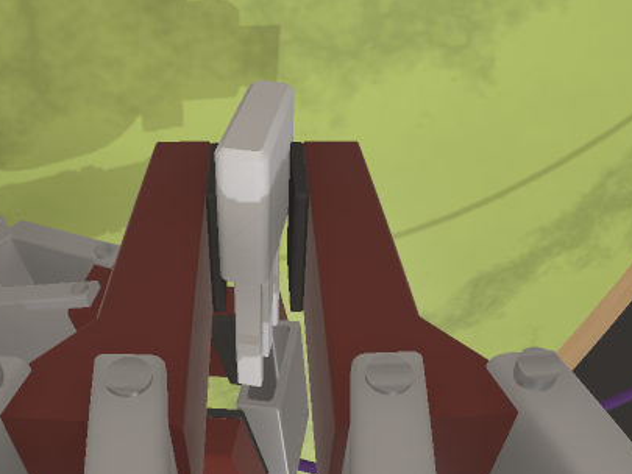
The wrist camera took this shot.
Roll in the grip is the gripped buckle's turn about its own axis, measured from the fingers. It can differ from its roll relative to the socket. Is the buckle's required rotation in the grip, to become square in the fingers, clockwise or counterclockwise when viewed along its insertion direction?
Counterclockwise
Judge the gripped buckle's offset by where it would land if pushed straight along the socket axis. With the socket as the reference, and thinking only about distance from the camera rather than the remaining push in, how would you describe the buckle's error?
Closer to the camera than the target
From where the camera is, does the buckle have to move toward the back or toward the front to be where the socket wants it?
back
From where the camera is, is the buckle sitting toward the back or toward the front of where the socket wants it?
front
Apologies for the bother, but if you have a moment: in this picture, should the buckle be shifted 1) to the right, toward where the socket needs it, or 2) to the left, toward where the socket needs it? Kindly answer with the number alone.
1
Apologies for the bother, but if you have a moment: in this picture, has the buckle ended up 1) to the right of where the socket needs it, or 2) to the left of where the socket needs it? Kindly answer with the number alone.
2
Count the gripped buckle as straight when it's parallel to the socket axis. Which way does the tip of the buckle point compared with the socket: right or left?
Left
